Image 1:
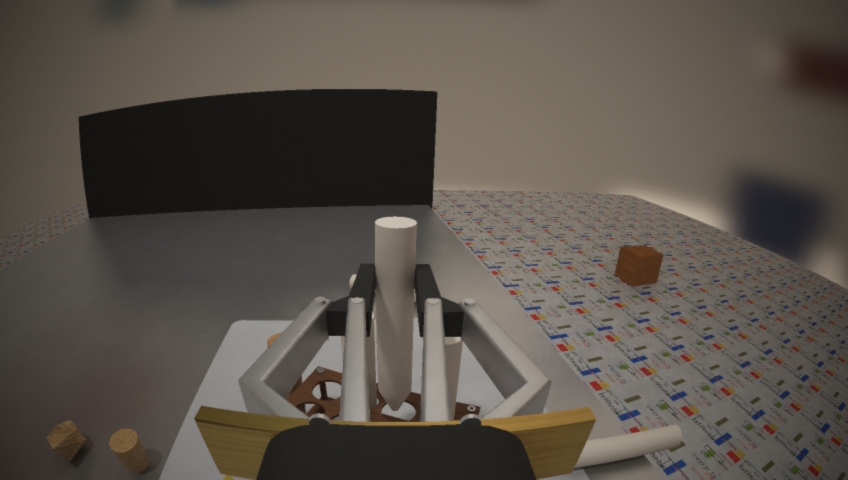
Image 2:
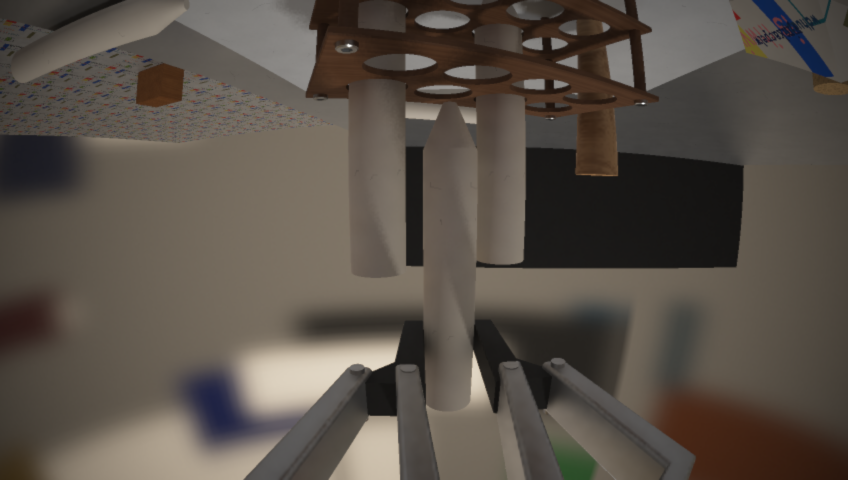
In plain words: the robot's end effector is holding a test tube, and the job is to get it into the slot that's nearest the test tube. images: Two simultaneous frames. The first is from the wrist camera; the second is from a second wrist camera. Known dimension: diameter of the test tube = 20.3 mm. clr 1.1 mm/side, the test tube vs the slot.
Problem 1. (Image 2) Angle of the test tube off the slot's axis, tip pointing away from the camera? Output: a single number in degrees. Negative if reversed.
0

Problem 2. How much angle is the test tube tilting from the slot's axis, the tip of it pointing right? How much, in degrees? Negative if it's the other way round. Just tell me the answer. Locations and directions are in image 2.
0

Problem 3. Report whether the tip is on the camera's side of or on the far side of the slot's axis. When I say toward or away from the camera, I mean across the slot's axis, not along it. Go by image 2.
camera's side
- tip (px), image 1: (395, 408)
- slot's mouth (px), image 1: (398, 410)
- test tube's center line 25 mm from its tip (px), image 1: (394, 379)
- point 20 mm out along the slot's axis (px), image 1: (398, 388)
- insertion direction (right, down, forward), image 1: [-0.04, 0.95, 0.32]
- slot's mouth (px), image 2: (443, 92)
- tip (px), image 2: (449, 103)
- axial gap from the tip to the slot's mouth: 5 mm
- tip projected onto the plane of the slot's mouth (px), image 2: (449, 90)
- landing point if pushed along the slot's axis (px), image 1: (395, 413)
